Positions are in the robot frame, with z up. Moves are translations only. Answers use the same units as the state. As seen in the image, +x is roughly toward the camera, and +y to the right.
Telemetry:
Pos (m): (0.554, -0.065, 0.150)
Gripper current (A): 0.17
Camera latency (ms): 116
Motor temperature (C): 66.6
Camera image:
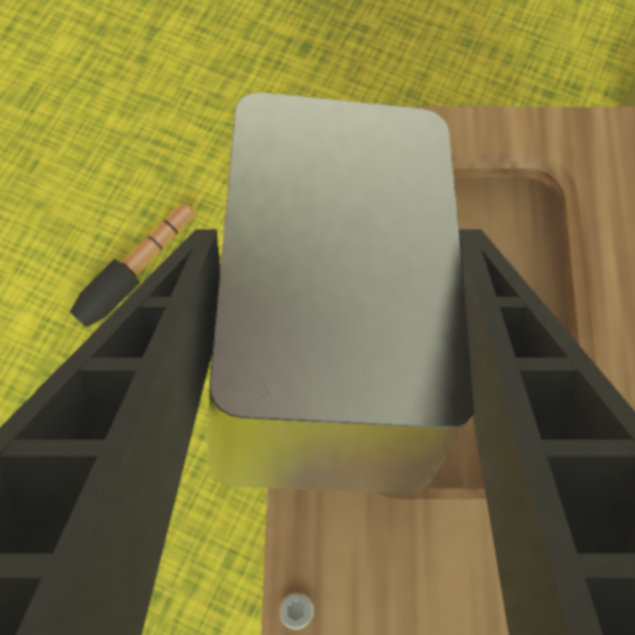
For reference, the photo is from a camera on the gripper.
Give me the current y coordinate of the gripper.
-0.065 m
